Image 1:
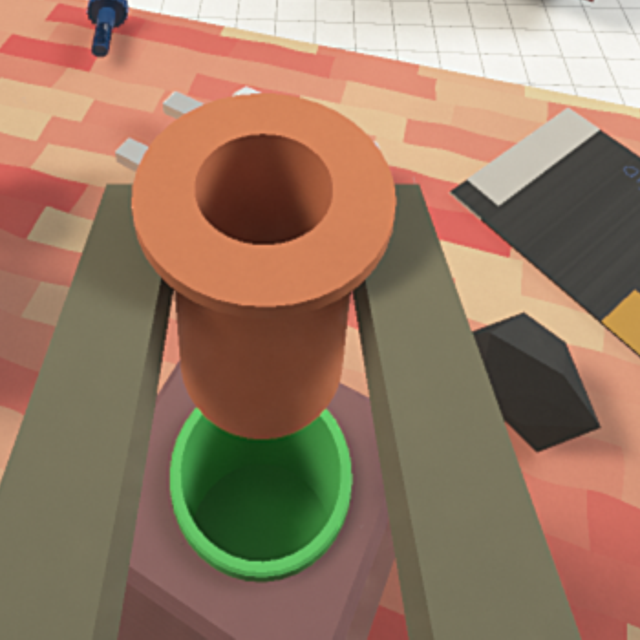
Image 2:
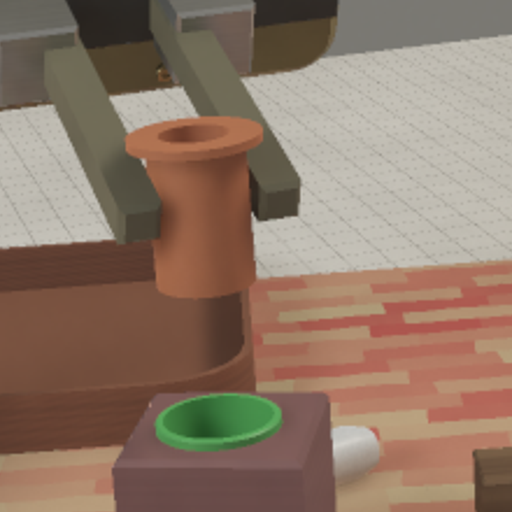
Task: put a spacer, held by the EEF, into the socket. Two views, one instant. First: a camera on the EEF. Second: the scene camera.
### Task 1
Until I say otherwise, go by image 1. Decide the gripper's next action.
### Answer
It's lined up and straight, so slide it straight in.
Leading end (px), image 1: (261, 353)
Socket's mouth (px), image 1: (260, 467)
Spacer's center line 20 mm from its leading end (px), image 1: (262, 258)
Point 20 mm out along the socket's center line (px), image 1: (260, 397)
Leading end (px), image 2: (206, 281)
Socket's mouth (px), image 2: (218, 416)
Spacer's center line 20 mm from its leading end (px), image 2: (199, 192)
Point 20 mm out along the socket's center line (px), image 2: (211, 330)
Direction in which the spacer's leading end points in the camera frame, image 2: [0.06, 0.96, 0.26]
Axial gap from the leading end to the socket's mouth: 31.2 mm
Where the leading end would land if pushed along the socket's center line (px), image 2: (217, 416)
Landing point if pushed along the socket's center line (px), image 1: (261, 468)
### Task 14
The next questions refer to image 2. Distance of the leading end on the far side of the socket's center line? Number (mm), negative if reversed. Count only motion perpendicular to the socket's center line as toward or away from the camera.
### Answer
+0.1
